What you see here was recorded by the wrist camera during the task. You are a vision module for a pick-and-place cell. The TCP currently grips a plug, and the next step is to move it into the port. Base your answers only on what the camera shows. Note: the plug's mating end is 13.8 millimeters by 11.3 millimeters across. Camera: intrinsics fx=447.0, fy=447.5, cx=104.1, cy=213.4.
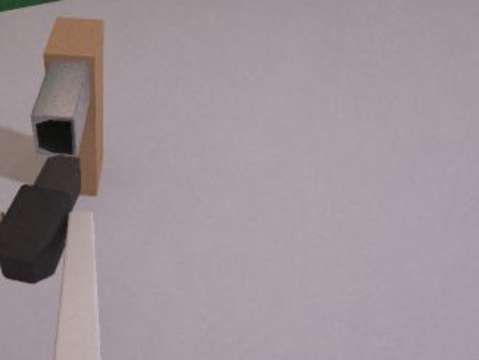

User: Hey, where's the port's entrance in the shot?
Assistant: [54, 137]
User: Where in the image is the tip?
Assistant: [65, 171]
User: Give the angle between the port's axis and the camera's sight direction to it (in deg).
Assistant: 42
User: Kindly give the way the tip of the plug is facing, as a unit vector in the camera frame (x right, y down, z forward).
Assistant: [0.24, -0.69, 0.68]
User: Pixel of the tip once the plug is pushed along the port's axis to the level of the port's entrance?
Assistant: [68, 155]
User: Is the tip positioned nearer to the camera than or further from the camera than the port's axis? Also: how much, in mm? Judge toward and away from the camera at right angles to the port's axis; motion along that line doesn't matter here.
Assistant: 6.1 mm further
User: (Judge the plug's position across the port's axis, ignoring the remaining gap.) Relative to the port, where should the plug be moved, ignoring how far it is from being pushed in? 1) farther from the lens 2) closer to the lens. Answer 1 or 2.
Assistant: 2
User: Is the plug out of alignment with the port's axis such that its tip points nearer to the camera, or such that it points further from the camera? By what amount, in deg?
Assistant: 2° further
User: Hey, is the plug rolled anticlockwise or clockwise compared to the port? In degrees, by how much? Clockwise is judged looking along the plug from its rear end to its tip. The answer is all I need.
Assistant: 0°
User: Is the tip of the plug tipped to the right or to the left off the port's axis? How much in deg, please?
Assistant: 8° right
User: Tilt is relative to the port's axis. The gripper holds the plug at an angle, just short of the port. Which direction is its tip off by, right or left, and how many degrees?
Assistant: Right, 8 degrees
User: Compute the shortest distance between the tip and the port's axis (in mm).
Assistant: 8.8
